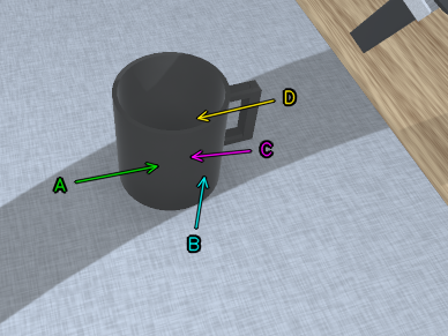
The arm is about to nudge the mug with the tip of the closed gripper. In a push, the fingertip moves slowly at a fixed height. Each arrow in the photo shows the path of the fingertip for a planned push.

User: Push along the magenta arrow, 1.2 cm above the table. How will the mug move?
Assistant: It slides along with almost no turn.
